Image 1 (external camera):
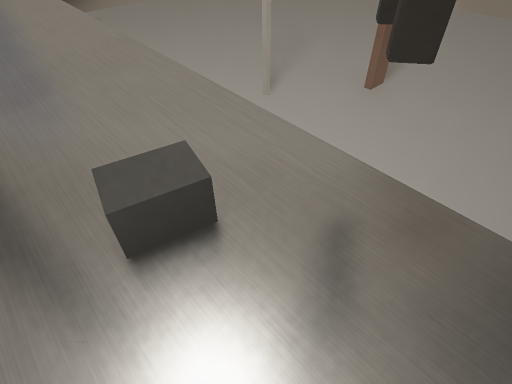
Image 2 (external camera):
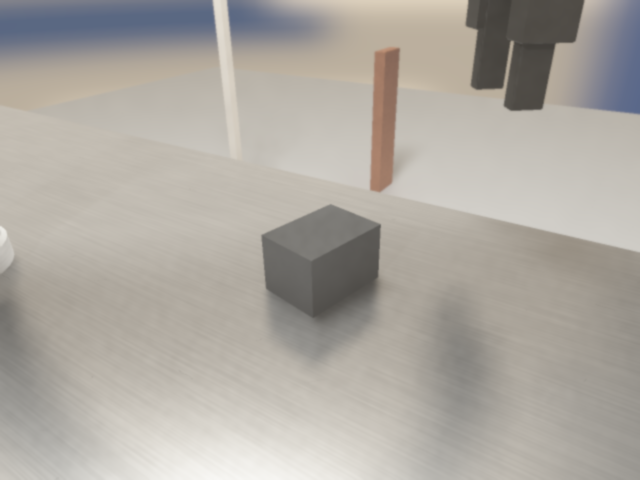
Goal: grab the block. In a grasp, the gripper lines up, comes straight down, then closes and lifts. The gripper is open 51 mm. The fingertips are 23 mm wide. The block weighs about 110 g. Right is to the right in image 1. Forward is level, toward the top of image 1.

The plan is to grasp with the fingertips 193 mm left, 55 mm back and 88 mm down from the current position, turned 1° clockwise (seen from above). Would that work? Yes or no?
No
